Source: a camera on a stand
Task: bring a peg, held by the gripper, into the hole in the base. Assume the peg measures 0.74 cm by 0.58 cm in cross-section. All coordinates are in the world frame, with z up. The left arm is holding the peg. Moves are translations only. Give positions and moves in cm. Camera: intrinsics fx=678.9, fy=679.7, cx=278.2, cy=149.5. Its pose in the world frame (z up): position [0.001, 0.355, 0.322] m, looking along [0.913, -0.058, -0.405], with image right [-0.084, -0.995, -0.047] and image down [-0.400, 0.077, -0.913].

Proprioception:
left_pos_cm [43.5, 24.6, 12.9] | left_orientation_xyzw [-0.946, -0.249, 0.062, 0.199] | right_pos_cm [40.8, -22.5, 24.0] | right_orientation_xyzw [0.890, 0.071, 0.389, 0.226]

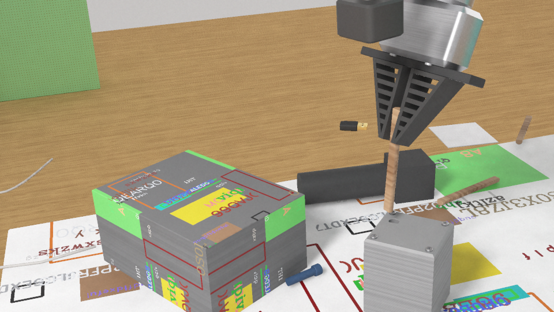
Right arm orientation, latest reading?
[0.890, 0.071, 0.389, 0.226]
